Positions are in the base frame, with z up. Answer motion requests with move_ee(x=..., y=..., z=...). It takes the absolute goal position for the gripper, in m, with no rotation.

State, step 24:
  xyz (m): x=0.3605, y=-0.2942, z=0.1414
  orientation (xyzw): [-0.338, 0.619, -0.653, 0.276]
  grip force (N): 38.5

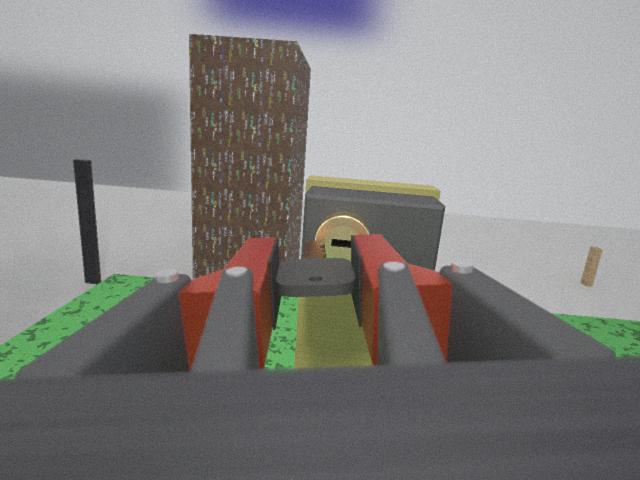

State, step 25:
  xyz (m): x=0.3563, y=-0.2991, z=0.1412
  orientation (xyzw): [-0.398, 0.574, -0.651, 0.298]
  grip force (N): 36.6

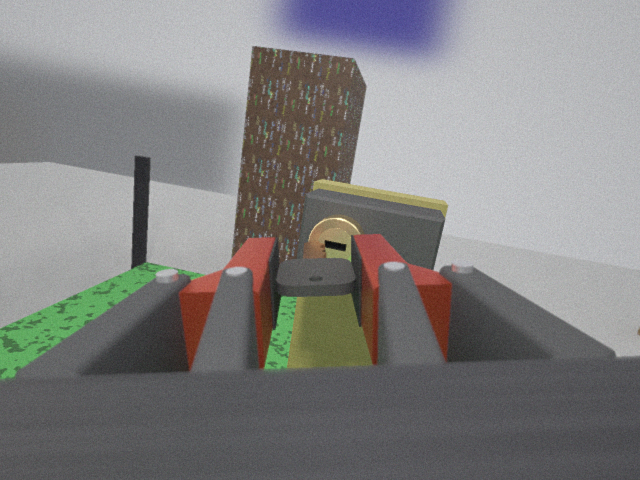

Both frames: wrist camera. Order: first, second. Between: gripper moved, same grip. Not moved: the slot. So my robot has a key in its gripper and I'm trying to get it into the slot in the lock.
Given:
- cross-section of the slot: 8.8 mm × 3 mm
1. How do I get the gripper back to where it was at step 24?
move_ee(x=0.3605, y=-0.2942, z=0.1414)
